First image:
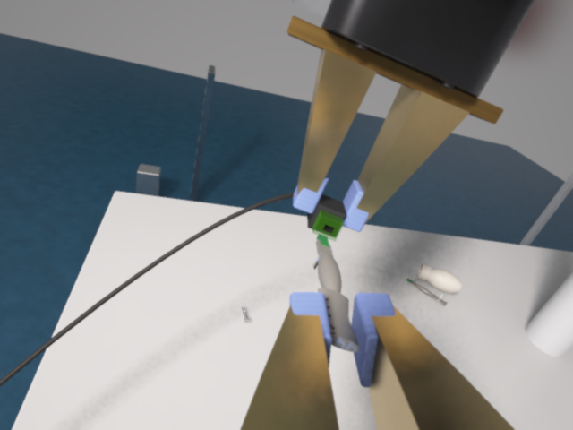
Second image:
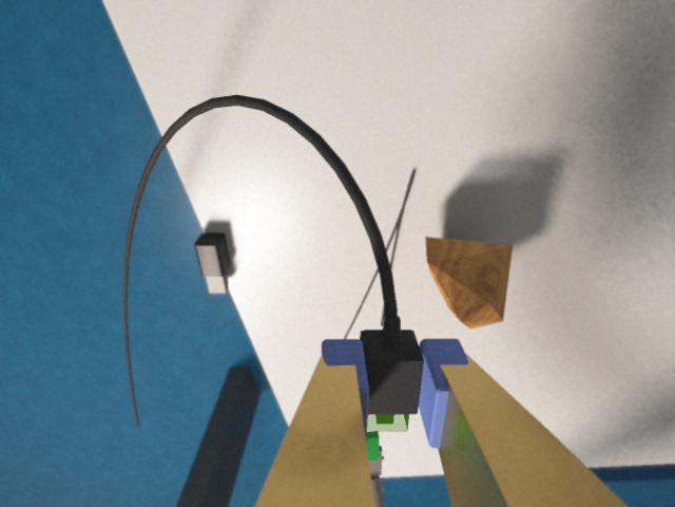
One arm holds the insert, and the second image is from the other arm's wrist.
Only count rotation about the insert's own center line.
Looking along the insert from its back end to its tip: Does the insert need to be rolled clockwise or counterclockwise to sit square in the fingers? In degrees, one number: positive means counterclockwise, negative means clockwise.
24.7

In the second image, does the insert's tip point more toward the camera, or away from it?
toward

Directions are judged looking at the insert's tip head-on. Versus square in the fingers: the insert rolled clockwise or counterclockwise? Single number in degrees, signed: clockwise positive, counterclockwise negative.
-24.7

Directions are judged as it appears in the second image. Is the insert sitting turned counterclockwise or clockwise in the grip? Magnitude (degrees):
counterclockwise, 24.7 degrees
